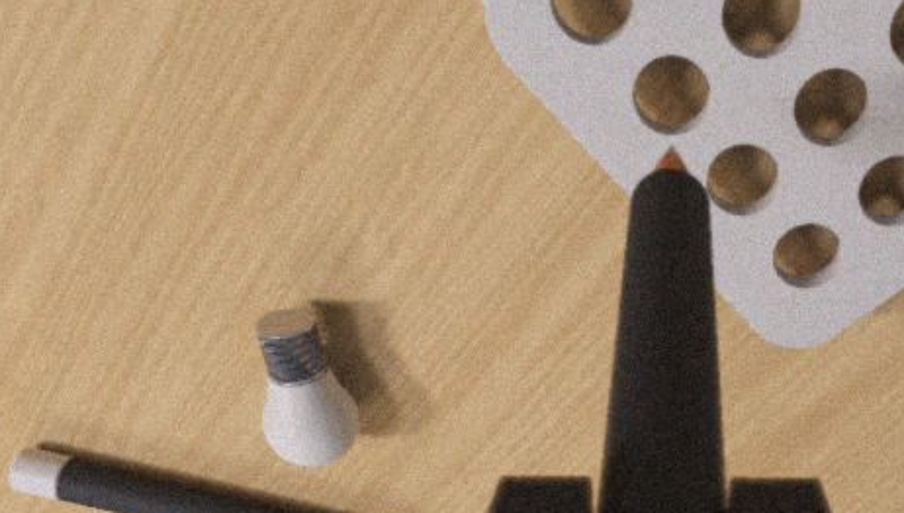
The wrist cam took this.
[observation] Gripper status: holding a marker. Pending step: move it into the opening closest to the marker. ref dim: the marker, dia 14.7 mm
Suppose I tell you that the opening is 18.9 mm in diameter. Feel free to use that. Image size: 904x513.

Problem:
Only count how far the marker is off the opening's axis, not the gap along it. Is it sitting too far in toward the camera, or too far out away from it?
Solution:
Too far in toward the camera
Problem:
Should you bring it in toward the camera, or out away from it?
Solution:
Out away from it
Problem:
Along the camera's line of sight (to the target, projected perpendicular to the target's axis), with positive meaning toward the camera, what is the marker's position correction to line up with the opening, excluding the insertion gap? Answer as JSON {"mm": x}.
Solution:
{"mm": -1.2}
